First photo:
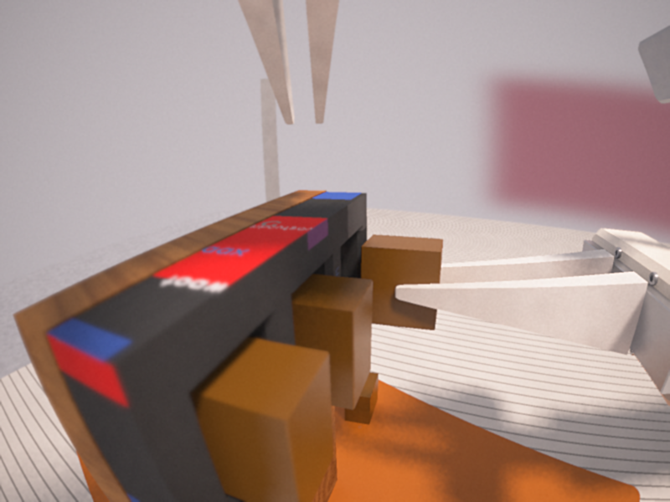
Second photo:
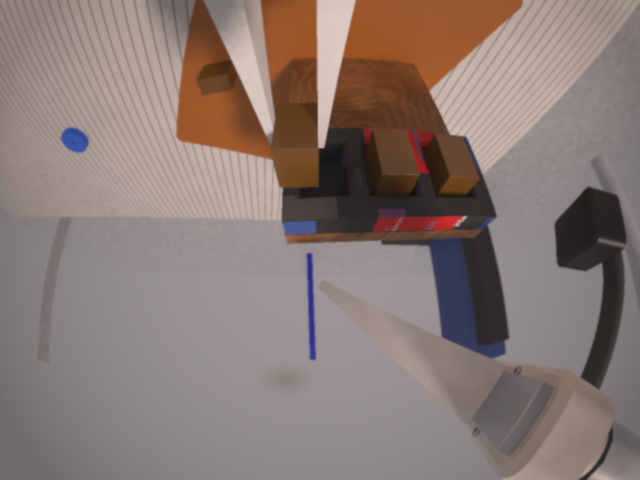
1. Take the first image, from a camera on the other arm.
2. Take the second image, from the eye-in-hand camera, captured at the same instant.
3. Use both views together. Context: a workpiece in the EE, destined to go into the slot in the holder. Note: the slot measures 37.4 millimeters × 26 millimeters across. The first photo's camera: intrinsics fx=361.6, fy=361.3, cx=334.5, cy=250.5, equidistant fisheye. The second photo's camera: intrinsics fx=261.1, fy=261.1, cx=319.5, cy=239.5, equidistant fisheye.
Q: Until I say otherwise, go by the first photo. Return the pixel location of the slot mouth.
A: (353, 287)

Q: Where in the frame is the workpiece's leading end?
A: (366, 277)

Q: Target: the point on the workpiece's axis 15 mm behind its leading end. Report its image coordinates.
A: (403, 280)

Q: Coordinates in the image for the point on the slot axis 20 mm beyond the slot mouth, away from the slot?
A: (406, 292)

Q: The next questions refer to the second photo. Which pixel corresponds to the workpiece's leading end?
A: (299, 163)

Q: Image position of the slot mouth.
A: (322, 165)

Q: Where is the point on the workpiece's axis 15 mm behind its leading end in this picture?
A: (298, 144)

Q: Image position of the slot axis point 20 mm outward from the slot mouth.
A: (323, 140)

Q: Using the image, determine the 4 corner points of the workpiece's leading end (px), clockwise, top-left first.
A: (283, 143), (318, 142), (318, 187), (279, 187)

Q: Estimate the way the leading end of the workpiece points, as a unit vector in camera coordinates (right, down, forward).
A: [0.00, 0.37, 0.93]

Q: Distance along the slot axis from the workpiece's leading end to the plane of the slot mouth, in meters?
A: 0.0020 m

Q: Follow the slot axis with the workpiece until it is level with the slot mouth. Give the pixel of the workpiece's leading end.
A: (300, 165)

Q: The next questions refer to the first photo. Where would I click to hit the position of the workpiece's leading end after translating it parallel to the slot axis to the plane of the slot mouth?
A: (361, 276)

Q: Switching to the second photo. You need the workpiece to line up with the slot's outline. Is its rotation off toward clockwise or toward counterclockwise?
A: It's off toward clockwise.

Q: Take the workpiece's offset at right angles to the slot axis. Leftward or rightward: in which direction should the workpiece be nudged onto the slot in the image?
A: Rightward

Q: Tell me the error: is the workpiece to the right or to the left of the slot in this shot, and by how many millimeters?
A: To the left, 12.4 millimeters

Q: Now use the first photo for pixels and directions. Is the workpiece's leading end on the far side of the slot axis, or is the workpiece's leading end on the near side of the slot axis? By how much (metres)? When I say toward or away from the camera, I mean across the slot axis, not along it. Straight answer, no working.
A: 0.0115 m to the far side

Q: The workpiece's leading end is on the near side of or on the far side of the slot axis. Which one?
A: far side
